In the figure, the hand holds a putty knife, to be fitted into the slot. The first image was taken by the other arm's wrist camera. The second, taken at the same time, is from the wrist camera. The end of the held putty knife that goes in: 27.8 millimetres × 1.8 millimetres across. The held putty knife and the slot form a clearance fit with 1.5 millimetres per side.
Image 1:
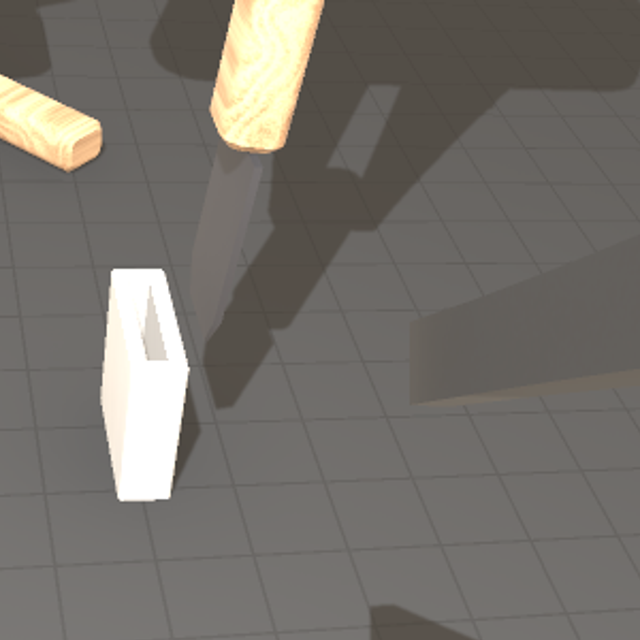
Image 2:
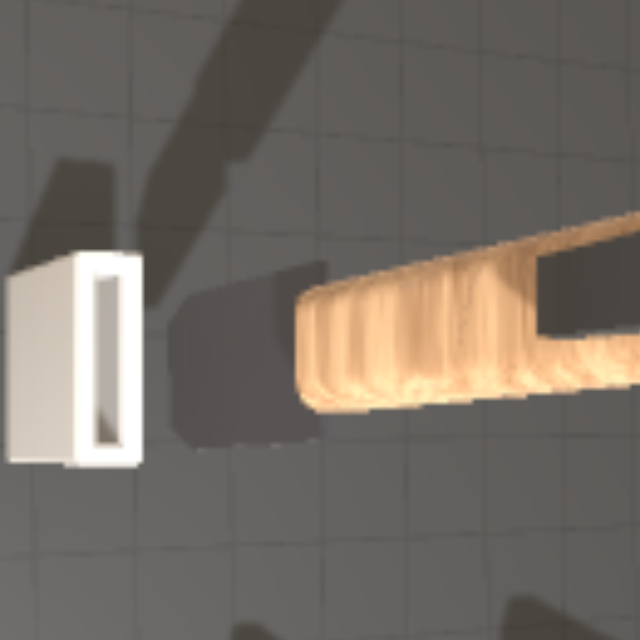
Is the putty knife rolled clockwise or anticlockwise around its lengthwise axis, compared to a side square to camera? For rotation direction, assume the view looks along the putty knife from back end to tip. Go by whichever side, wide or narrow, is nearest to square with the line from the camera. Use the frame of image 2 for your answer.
clockwise
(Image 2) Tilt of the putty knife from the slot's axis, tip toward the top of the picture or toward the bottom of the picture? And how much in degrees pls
1° down
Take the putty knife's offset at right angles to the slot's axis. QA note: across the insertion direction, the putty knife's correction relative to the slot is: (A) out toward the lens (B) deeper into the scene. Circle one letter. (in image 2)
A
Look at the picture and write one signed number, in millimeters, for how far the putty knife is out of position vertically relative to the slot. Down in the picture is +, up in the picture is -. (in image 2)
+4.5 mm
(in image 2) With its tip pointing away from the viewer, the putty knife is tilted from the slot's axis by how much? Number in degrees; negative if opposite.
-6
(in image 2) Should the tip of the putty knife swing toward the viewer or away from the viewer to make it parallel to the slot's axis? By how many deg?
6° away
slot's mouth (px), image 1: (148, 317)
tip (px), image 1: (198, 316)
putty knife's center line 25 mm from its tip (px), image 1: (223, 220)
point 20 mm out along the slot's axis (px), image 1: (157, 244)
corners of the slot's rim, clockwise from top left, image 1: (129, 278), (149, 278), (169, 359), (147, 359)
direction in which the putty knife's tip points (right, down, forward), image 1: [-0.20, 0.73, 0.66]
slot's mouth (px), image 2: (110, 358)
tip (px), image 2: (170, 375)
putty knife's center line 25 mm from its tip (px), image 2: (248, 363)
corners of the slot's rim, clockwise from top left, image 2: (98, 273), (122, 274), (122, 442), (98, 442)
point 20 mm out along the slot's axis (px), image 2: (157, 351)
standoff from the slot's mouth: 2.5 mm
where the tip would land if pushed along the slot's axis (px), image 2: (164, 376)
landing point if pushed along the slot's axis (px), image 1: (197, 325)
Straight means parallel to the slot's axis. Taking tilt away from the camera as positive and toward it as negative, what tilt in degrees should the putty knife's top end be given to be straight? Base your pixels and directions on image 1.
-4°
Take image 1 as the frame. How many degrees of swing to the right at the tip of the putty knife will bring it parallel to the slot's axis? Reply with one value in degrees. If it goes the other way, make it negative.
+5
